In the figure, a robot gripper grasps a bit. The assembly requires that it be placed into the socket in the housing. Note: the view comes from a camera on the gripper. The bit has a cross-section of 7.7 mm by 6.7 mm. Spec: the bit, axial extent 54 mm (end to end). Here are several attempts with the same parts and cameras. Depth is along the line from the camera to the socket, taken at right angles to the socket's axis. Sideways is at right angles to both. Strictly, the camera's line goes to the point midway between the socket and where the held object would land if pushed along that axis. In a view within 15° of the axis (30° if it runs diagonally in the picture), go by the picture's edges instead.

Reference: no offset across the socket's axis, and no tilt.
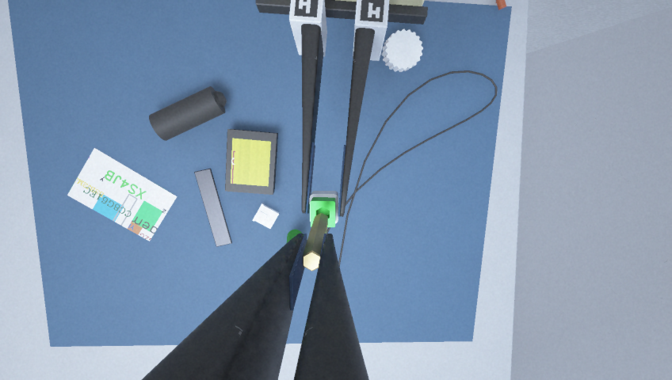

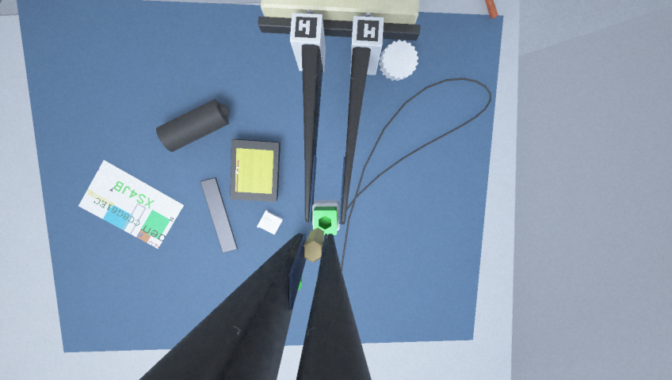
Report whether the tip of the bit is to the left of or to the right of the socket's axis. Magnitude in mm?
2.5 mm left
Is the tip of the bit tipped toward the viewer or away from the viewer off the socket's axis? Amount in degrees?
11.5° away
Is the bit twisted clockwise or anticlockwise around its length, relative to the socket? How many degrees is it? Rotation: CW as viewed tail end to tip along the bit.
1.1° clockwise
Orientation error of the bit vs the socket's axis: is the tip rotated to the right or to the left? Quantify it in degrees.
0.1° left
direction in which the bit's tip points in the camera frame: [-0.02, 0.02, 1.00]
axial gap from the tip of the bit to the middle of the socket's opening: 22.8 mm

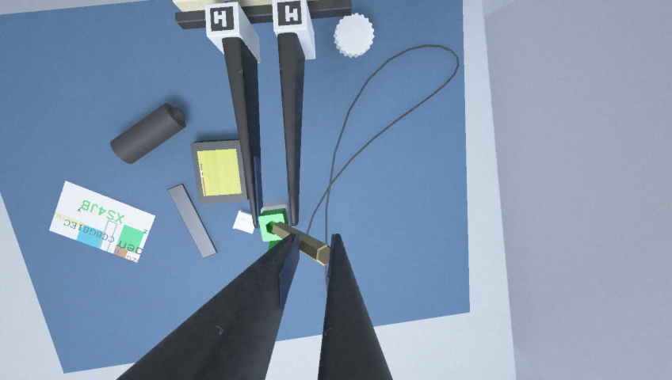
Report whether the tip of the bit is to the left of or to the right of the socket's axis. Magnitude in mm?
2.9 mm right
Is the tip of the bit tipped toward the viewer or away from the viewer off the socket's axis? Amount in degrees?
21.0° away
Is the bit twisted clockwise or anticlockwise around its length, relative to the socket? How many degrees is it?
19.7° clockwise
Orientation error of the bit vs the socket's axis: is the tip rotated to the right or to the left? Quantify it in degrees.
19.9° left
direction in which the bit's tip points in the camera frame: [-0.45, -0.08, 0.89]
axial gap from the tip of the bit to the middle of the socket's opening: 14.0 mm

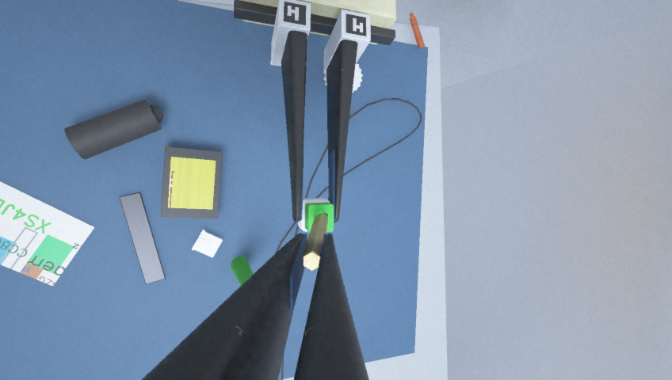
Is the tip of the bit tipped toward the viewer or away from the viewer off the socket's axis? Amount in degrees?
11.6° away
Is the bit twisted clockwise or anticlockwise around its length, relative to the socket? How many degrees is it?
0.5° anticlockwise
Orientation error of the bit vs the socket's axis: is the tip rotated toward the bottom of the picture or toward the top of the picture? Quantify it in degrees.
14.8° up
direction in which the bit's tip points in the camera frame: [0.02, -0.18, 0.98]
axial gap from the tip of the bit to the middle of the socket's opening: 5.5 mm

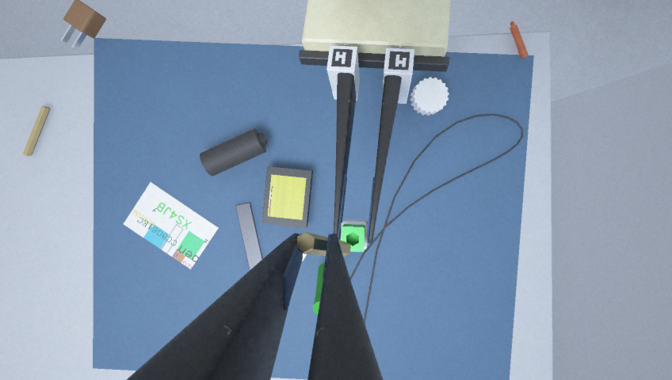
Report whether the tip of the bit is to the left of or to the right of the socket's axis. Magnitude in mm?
2.2 mm left
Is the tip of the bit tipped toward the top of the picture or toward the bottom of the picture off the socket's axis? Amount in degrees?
14.5° down
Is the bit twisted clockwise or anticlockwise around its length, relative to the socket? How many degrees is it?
1.9° clockwise
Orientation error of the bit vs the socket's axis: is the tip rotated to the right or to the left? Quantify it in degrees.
10.1° right
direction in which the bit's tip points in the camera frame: [0.28, 0.20, 0.94]
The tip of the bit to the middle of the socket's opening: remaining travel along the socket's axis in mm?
Can't tell exactly when looking along the axis: probably 12 to 34 mm. A look from the side would settle it.

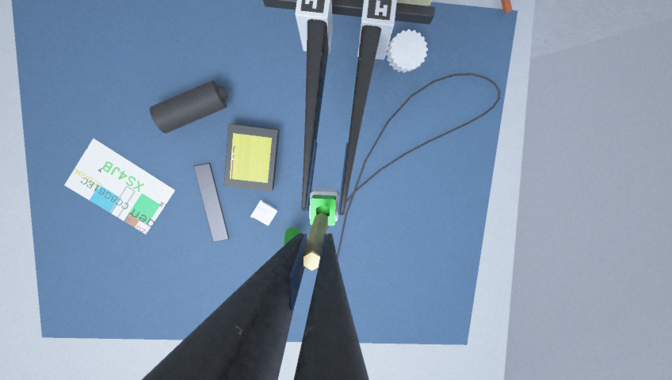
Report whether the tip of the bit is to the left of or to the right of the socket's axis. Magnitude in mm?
0.1 mm left
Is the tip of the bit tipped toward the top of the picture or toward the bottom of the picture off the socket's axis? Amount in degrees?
0.0°
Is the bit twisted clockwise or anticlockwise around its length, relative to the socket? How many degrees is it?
1.9° anticlockwise
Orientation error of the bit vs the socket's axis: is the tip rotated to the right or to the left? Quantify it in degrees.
0.0°
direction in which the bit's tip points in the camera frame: [0.02, -0.18, 0.98]
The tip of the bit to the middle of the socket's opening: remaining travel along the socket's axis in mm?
Can't tell exactly when looking along the axis: probably 0 to 14 mm. A look from the side would settle it.

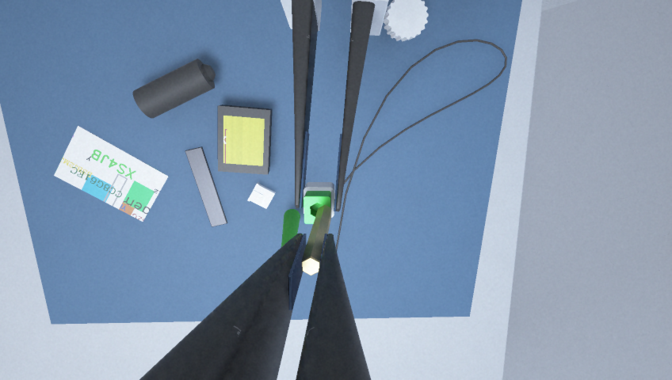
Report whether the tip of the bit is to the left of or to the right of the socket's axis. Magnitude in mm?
3.9 mm right
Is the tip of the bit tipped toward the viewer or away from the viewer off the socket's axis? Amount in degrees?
1.0° toward
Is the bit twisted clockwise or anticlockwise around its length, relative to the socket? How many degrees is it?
0.0°
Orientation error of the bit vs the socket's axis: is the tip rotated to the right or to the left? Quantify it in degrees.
2.3° right
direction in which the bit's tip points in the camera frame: [0.06, -0.29, 0.95]
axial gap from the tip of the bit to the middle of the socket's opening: 0.6 mm

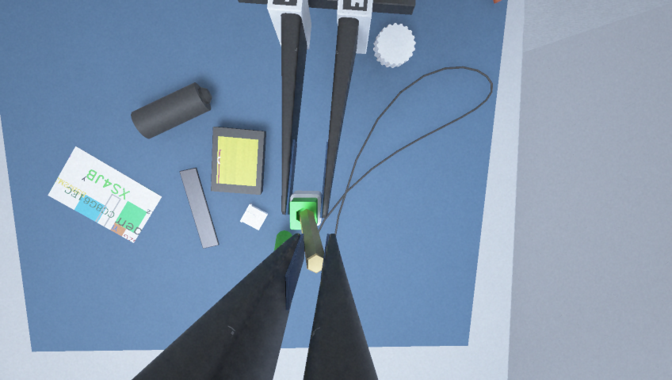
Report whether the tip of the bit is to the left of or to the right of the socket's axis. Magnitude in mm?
1.6 mm right
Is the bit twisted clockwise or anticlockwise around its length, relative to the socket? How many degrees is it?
0.0°
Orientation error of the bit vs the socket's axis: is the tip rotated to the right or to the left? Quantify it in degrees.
10.0° left
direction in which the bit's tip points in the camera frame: [-0.14, -0.24, 0.96]
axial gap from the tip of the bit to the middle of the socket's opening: 0.7 mm
